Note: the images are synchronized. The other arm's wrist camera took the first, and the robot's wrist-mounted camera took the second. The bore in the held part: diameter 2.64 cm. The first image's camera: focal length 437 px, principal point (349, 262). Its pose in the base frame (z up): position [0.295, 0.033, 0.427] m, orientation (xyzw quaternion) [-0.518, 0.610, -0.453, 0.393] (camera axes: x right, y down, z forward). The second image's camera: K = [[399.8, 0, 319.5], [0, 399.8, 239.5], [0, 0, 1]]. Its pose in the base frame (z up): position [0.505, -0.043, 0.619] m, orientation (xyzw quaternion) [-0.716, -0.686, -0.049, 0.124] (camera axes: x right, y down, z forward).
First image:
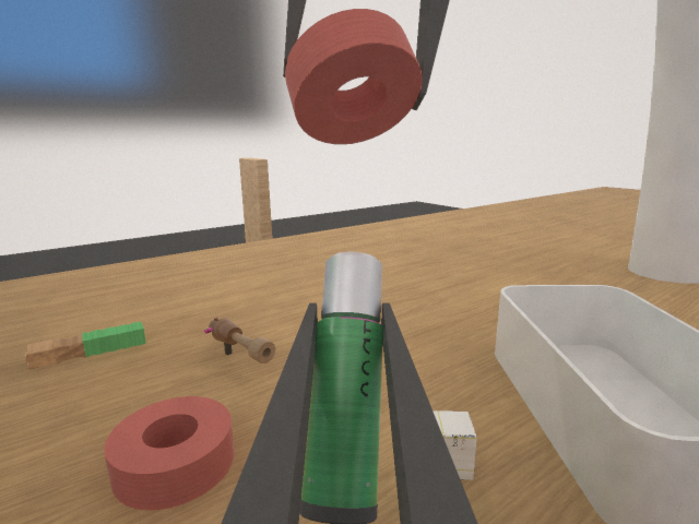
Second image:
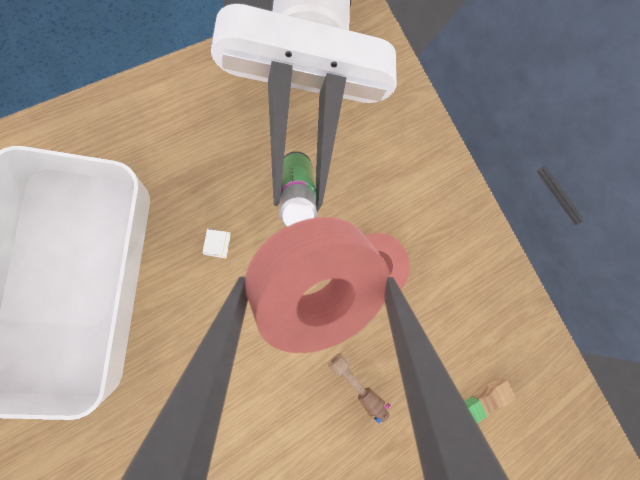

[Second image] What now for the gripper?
Tilt the held part's tail end 17° left and 8° toward the camera, pivoting on its leading end. Shift the held part 4.3 mm left and 7.6 mm away from the camera. Then push it straight on.
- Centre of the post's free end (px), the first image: (354, 260)
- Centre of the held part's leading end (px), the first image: (359, 100)
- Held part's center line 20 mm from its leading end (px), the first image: (347, 68)
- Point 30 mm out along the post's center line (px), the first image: (358, 196)
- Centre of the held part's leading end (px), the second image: (309, 272)
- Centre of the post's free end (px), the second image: (298, 216)
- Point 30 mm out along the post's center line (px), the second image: (299, 240)
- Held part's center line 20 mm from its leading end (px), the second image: (326, 302)
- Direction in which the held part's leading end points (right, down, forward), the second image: [-0.36, -0.56, 0.75]
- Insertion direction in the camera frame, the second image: [-0.07, -0.49, 0.87]
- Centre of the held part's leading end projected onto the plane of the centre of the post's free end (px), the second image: (304, 204)
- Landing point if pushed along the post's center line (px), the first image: (348, 252)

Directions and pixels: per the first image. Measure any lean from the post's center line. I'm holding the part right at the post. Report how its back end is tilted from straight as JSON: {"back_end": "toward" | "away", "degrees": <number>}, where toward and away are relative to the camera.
{"back_end": "away", "degrees": 3}

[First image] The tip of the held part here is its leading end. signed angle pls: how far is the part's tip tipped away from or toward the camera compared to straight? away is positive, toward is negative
-3°
